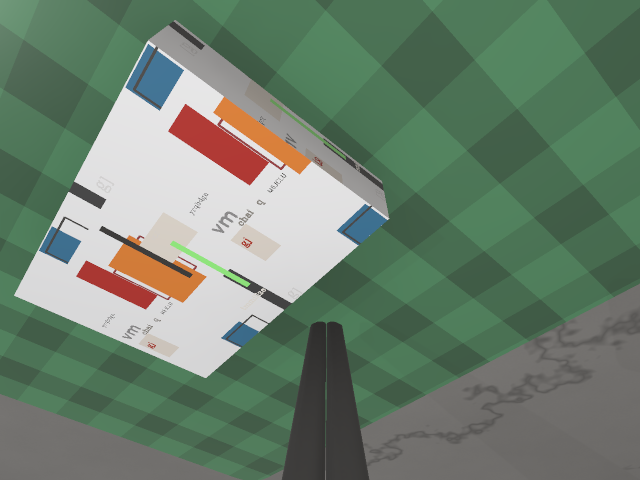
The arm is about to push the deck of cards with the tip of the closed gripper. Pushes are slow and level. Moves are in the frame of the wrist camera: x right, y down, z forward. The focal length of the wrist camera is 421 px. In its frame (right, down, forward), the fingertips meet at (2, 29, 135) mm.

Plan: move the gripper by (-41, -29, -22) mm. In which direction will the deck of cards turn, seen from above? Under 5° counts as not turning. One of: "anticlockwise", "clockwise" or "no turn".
no turn
